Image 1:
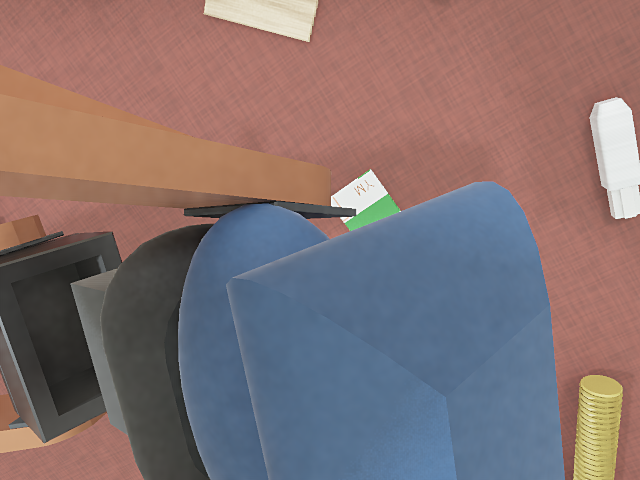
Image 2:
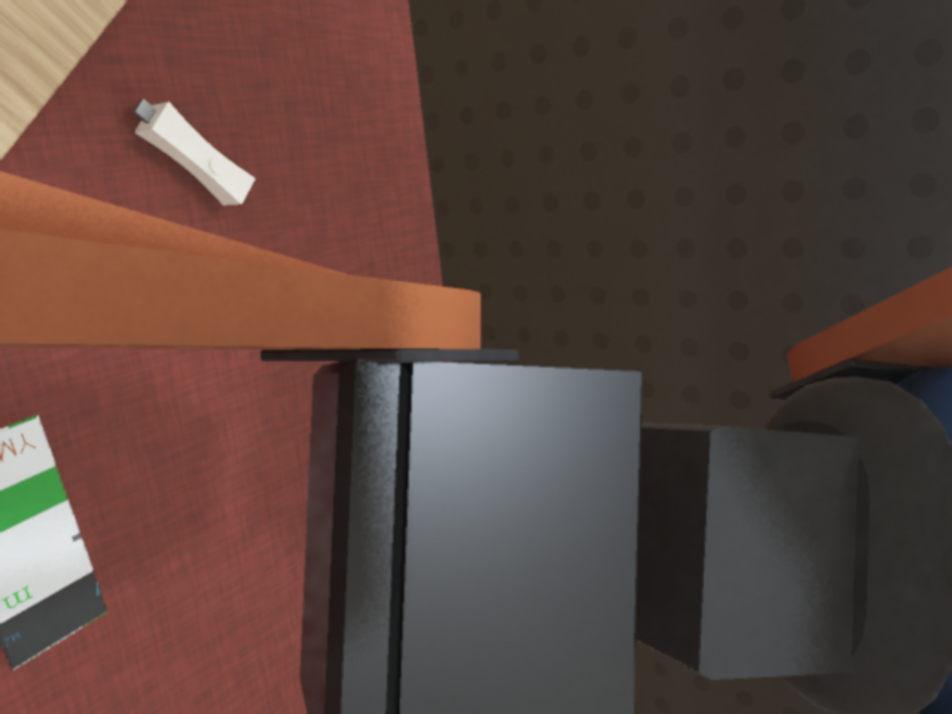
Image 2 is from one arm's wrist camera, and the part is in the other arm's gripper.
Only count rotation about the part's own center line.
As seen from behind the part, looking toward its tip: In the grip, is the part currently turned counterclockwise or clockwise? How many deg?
counterclockwise, 16°

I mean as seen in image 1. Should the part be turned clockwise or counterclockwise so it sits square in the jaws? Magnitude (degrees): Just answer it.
clockwise, 16°

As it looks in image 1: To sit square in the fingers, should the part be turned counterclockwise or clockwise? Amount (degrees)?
clockwise, 16°

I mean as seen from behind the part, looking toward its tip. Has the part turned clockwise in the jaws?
no
